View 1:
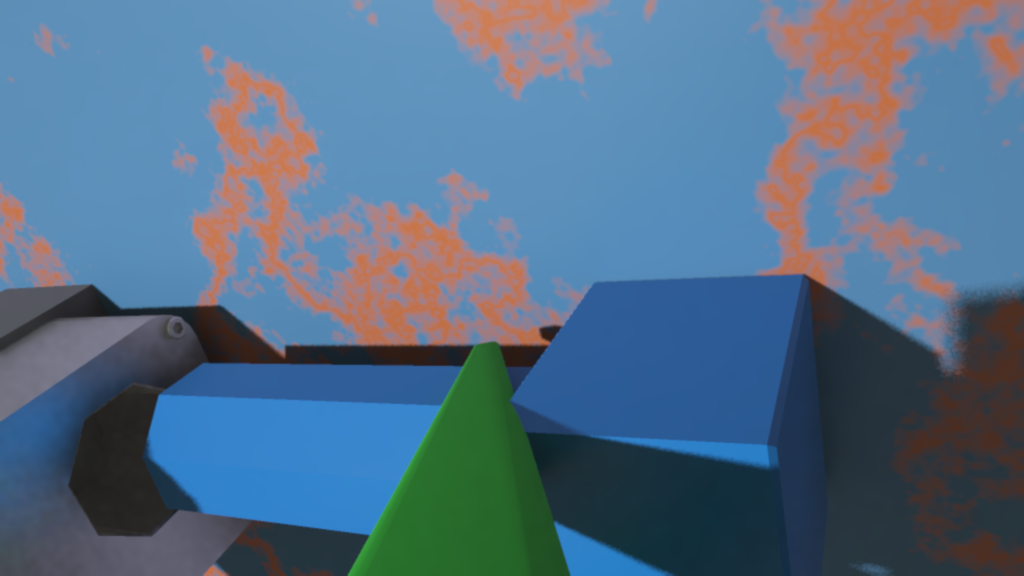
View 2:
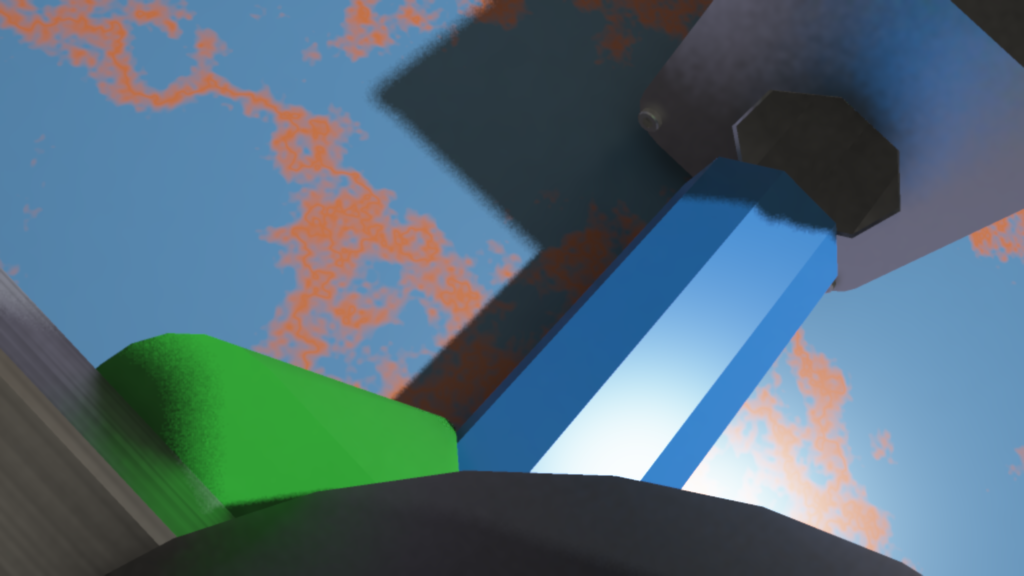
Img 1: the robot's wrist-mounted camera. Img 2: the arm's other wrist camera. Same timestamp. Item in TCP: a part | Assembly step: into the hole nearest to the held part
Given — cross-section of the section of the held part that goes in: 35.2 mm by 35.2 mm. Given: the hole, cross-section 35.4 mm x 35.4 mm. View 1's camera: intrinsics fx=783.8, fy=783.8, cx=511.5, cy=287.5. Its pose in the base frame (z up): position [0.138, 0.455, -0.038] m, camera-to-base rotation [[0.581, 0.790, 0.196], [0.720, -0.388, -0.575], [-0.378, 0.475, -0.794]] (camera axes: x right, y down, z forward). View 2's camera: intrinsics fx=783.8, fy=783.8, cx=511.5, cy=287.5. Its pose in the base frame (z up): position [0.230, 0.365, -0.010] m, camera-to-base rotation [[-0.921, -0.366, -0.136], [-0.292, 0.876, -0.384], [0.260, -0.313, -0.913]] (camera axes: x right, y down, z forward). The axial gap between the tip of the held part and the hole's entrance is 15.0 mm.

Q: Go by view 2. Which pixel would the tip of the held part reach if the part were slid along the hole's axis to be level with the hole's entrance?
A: [792, 186]
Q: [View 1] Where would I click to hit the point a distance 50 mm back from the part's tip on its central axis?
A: [370, 450]
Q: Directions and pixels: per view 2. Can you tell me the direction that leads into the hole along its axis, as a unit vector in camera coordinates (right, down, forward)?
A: [0.64, -0.65, 0.41]
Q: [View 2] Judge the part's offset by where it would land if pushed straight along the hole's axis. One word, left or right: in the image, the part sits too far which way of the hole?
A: left
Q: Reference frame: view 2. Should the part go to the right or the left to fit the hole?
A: It should go to the right.
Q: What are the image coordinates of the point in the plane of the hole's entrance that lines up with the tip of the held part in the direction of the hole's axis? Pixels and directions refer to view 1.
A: [166, 435]
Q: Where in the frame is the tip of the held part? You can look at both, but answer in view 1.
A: [208, 438]
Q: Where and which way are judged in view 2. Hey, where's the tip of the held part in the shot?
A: [758, 228]
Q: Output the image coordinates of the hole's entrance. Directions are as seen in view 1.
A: [142, 460]
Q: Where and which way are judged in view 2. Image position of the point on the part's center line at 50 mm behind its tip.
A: [624, 390]
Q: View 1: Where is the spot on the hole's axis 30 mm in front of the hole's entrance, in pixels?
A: [230, 468]
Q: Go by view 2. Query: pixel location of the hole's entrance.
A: [812, 166]
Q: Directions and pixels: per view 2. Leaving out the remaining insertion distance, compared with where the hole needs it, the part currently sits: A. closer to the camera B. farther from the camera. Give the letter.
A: B
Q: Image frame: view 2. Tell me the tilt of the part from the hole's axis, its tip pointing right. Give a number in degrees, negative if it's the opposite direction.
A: 0
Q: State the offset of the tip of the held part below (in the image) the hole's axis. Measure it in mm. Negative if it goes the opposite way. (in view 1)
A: -6.5
